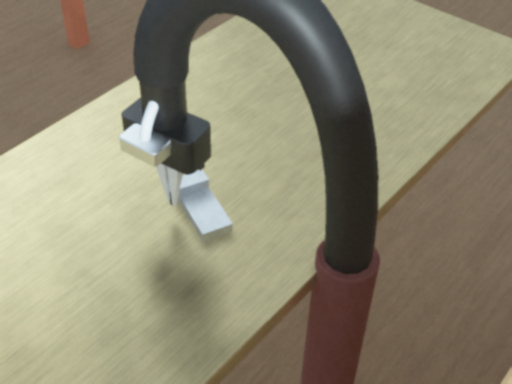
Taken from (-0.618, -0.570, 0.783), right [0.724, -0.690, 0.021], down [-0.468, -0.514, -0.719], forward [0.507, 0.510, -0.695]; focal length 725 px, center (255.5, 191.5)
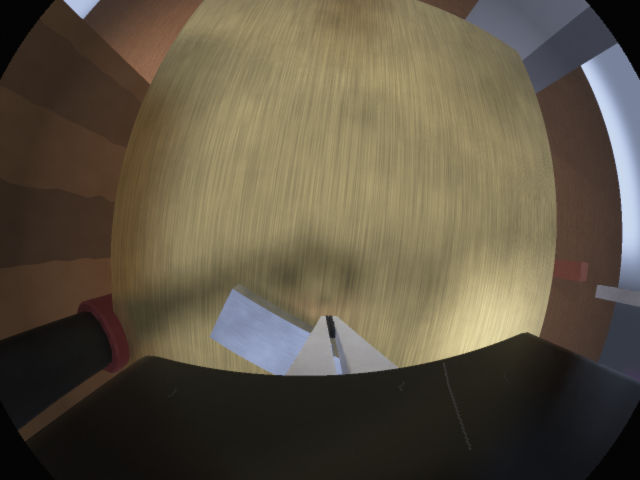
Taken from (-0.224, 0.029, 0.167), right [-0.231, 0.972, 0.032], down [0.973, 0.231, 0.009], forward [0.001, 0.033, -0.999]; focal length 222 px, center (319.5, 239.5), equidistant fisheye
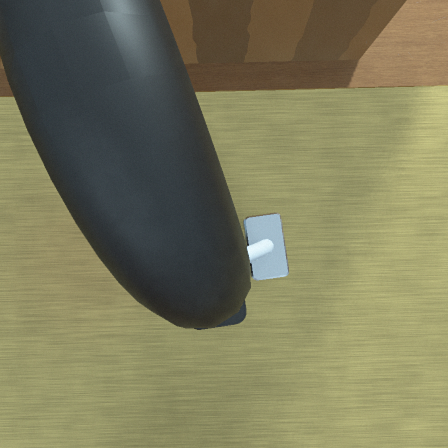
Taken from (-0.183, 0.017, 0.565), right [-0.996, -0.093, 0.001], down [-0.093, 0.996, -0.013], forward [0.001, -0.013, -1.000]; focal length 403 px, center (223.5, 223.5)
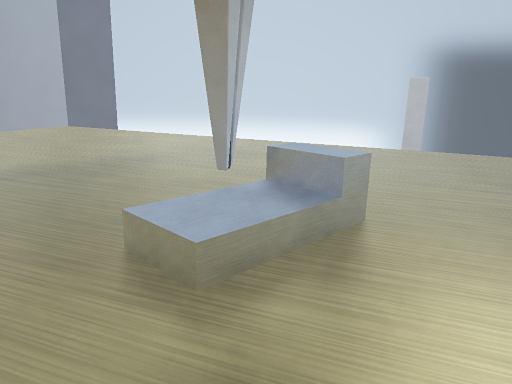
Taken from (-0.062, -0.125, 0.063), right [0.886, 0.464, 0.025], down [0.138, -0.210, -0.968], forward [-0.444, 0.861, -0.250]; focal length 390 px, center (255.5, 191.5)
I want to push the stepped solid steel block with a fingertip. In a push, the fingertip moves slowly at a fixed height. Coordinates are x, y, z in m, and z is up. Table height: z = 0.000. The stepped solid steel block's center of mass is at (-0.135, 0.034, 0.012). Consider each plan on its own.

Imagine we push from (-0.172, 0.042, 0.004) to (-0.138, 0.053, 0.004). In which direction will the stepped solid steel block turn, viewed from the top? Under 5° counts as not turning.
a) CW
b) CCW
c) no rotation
a

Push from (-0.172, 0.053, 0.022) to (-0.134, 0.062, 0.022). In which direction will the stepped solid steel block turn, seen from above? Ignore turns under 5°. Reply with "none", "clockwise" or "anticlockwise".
clockwise

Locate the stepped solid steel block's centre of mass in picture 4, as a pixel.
(272, 204)

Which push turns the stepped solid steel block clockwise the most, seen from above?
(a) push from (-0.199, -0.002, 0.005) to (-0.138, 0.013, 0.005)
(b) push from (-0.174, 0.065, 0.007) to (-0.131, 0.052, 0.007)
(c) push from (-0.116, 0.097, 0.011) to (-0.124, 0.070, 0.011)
(b)

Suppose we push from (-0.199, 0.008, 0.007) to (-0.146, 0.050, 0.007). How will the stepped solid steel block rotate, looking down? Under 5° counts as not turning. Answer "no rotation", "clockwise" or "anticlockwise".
clockwise

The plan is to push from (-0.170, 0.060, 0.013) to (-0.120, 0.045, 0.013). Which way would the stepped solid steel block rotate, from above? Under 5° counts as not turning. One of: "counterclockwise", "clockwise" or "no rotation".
clockwise
